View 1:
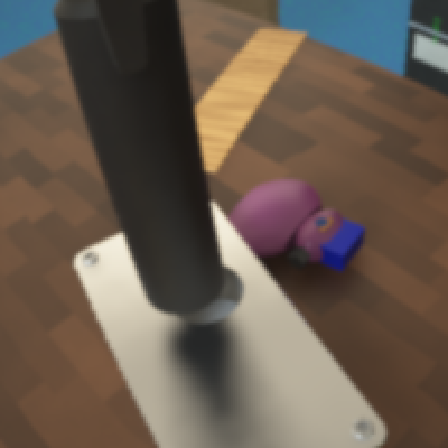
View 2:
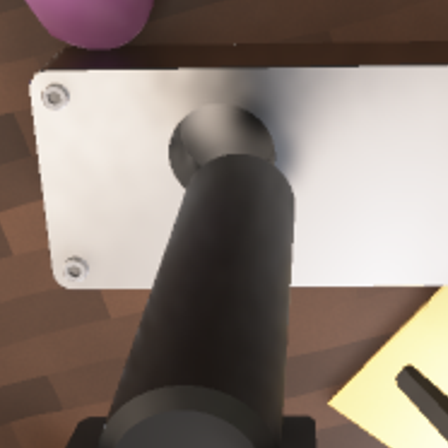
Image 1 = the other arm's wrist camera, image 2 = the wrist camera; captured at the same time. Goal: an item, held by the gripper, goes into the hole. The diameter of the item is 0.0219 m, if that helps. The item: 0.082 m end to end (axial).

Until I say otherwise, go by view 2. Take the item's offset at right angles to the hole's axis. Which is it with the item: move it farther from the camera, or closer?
Move it closer to the camera, 4.7 mm.
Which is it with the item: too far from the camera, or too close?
Too far from the camera, 4.7 mm.
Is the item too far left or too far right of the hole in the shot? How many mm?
Right, 5.8 mm
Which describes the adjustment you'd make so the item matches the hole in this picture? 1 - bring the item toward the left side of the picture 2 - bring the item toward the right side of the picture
1
